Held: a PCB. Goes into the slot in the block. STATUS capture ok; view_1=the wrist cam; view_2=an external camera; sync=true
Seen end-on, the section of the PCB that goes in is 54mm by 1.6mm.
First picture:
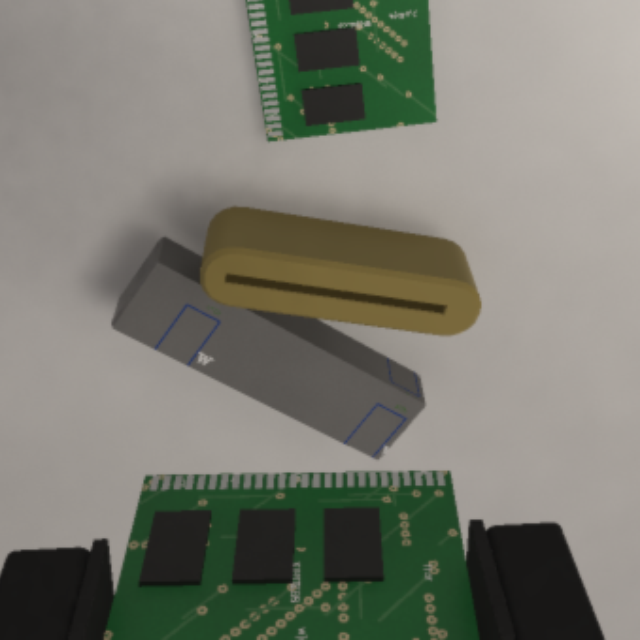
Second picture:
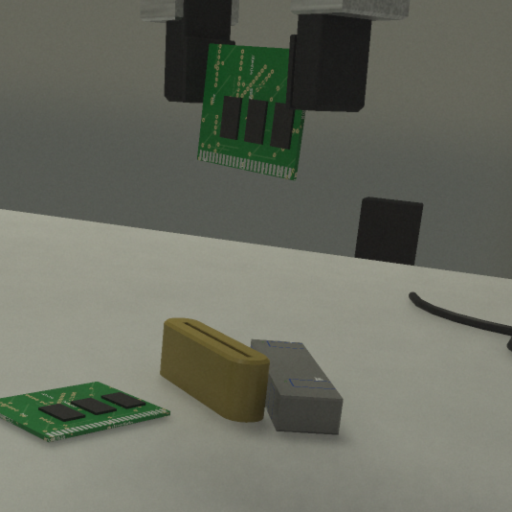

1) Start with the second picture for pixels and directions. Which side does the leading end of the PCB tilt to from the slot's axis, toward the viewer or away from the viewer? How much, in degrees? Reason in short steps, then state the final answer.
If it were straight, the PCB would be seen about 87° from end-on
It's seen about 85° from end-on
Its back end leans 87 - 85 = 2° toward the viewer, so its leading end points away from the viewer
Answer: away, 2°
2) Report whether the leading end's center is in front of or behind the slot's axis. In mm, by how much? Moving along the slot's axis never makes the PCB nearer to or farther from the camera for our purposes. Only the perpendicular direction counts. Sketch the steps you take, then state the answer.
The second picture: leading end at (243, 169), slot at (215, 338)
The first picture: leading end at (299, 475), slot at (337, 294)
Let g be the gap along the axis, d the offset away from the second picture's camera, and s the offset to the right in the second picture
s ≈ 4.3 mm
In the second picture it looks 61.9 mm out along the axis: 0.97 g + 0.23 d = 61.9
In the first picture it looks -9.5 mm across the axis (right is positive): 0.7 d - 0.71 s = -9.5
Solving: g = 66.0 mm, d = -9.2 mm
Answer: in front, 9.2 mm
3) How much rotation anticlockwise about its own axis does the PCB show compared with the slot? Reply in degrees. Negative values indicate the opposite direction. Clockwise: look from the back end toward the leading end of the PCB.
11
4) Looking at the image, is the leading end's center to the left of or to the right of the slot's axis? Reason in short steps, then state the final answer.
Leading end at (243, 169), slot at (215, 338)
Gap along the axis ≈ 65.8 mm
Pushed straight in, it lands at (226, 345)
Its miss has a component of 11.0 px to the right
Scale that way ≈ 2.58 px/mm
Offset = 11.0 / 2.58 = 4.3 mm
Answer: right
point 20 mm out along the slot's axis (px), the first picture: (341, 341)
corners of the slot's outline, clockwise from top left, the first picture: (226, 274), (446, 306), (443, 314), (225, 282)
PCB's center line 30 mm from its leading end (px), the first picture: (293, 615)
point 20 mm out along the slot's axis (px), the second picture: (220, 288)
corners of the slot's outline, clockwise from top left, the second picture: (182, 322), (187, 322), (253, 356), (247, 356)
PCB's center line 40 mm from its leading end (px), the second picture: (257, 54)
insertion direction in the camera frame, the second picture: [-0.09, 0.96, 0.26]
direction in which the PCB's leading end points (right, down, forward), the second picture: [-0.11, 0.95, 0.29]
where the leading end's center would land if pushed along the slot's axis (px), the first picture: (297, 285)
